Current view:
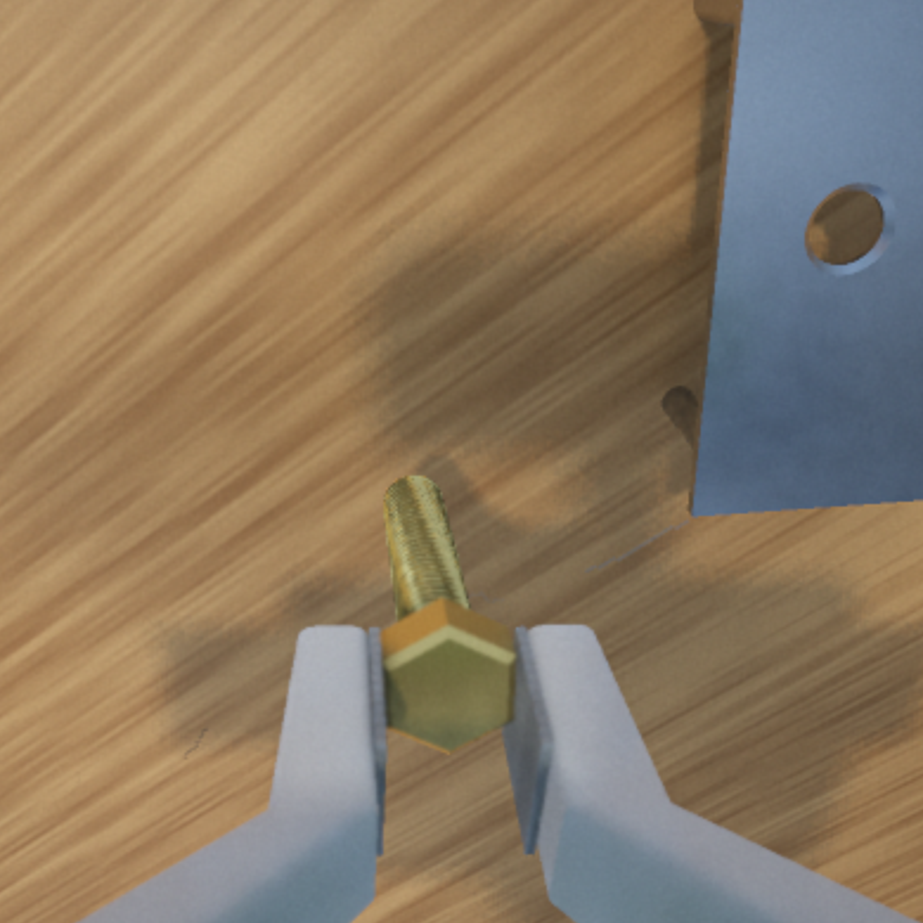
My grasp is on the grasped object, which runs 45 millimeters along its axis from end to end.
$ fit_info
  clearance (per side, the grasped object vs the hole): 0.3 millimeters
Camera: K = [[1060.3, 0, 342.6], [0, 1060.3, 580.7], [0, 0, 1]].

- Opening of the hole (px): (850, 230)
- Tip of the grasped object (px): (412, 501)
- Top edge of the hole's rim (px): (859, 191)
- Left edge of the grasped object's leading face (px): (383, 502)
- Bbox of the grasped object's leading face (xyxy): [383, 474, 441, 528]
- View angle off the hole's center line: 27.4 deg
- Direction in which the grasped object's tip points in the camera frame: [-0.02, -0.46, 0.89]
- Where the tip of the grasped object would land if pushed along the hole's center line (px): (412, 497)
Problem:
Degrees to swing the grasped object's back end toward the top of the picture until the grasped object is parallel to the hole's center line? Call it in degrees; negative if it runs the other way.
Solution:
-2.3
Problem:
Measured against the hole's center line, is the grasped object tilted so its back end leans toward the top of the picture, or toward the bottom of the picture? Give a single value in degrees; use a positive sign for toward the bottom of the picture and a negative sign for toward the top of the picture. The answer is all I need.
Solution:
-2.3
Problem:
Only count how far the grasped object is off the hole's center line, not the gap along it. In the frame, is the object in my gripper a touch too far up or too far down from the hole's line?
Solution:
down
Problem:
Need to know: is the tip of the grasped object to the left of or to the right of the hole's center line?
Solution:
Left
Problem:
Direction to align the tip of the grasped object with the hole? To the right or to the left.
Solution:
Right
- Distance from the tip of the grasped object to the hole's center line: 60.2 mm
